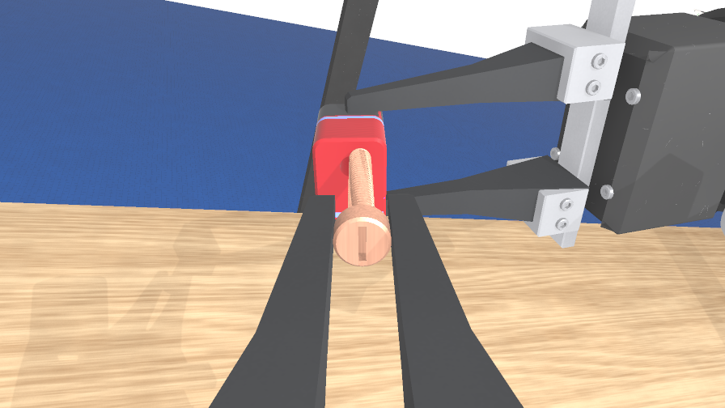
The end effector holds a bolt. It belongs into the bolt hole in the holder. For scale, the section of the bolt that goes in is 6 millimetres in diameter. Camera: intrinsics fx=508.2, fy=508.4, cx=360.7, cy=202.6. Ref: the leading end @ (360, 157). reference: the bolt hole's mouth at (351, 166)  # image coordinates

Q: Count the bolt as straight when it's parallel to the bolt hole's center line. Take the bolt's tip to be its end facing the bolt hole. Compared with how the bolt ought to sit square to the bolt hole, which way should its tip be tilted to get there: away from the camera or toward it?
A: Toward it
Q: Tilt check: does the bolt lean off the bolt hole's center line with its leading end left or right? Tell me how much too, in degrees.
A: 0°
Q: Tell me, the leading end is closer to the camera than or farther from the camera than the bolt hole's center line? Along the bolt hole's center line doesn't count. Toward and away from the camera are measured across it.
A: closer
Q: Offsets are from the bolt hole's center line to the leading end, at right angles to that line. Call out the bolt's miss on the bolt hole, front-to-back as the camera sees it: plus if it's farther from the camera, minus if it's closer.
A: -4 mm
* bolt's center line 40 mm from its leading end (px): (362, 237)
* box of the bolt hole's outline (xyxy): [340, 156, 362, 176]
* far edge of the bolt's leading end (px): (359, 167)
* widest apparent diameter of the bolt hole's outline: 23 px
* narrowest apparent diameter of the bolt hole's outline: 20 px
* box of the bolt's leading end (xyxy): [349, 147, 370, 167]
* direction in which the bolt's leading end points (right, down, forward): [-0.01, -0.47, 0.88]
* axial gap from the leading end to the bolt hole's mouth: 2 mm
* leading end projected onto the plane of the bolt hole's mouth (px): (359, 154)
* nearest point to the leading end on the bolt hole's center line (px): (351, 170)
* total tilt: 3°
